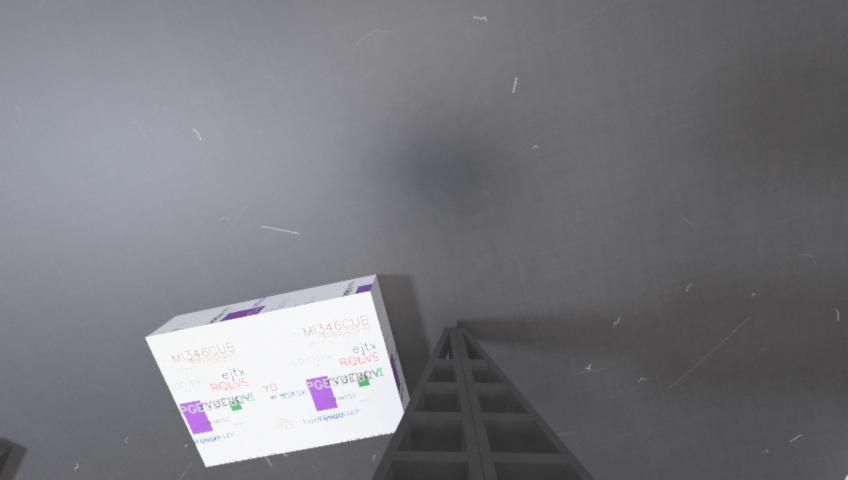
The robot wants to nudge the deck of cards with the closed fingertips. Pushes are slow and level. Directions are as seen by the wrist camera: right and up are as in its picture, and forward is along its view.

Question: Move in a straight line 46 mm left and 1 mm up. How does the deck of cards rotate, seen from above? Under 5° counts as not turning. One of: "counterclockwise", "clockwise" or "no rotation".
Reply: counterclockwise
